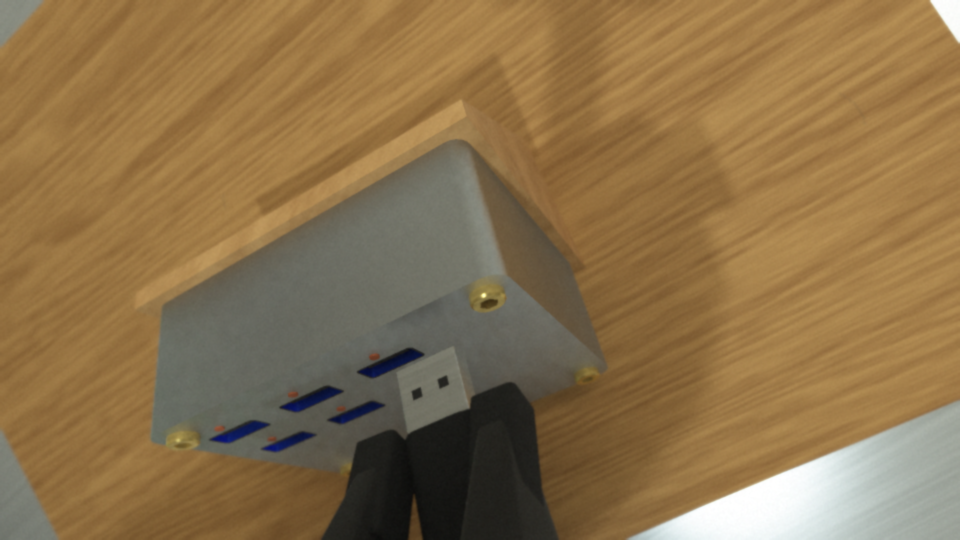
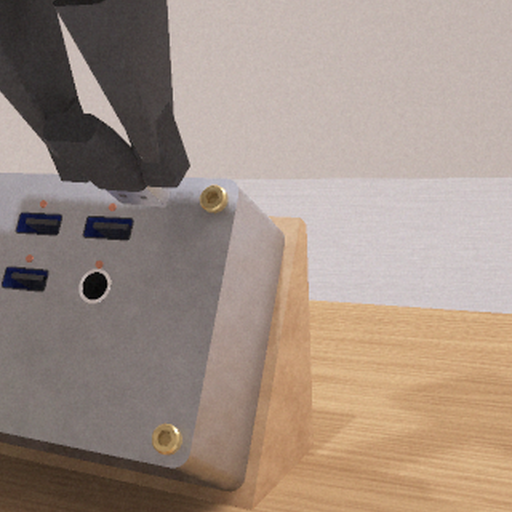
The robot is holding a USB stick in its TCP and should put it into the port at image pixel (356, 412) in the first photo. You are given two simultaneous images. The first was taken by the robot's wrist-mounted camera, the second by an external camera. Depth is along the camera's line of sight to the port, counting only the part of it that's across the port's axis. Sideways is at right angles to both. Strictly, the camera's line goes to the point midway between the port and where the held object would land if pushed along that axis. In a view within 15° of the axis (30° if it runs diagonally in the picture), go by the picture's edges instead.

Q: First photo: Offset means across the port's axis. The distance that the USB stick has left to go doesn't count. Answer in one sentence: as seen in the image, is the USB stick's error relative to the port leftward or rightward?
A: Its error is rightward.
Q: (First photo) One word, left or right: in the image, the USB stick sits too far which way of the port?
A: right
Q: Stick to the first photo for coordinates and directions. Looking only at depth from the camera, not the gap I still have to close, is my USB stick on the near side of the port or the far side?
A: It's on the near side.
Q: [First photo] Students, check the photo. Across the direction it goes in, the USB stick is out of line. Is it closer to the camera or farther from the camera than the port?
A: Closer
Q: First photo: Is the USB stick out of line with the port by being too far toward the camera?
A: Yes
